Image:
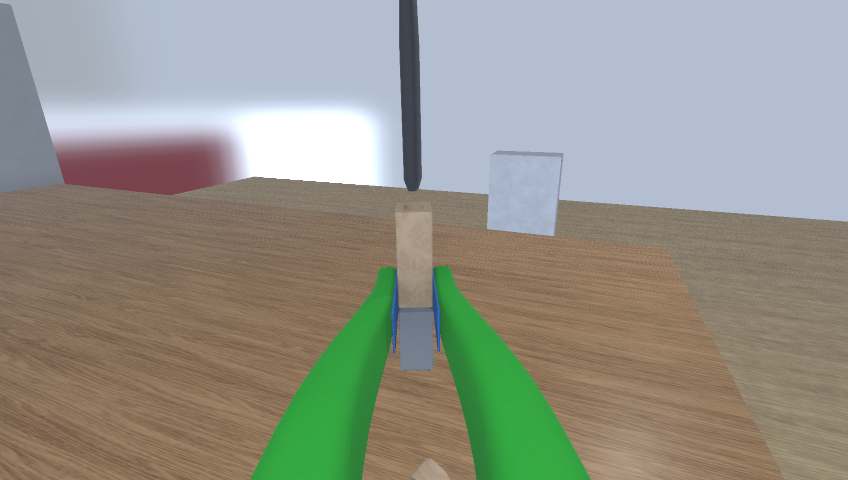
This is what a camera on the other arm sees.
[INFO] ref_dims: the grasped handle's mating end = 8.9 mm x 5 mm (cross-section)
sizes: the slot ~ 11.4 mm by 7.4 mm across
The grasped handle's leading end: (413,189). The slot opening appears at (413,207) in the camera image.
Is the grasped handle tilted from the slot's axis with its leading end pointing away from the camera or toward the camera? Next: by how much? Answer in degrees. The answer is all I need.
away, 2°
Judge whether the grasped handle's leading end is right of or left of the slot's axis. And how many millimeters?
0.0 mm
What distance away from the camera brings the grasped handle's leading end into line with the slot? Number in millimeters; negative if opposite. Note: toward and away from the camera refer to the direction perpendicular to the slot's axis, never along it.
+0.4
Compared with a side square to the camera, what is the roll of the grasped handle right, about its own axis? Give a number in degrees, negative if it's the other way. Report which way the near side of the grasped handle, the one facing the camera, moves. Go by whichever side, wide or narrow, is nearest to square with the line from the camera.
-22
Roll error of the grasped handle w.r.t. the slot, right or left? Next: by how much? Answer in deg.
left, 22°
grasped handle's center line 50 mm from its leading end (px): (409,33)
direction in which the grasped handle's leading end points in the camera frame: [0.02, 0.94, 0.33]
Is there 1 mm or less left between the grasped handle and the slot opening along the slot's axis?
no
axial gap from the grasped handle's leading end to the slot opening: 6.4 mm
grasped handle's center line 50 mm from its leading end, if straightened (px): (410,34)
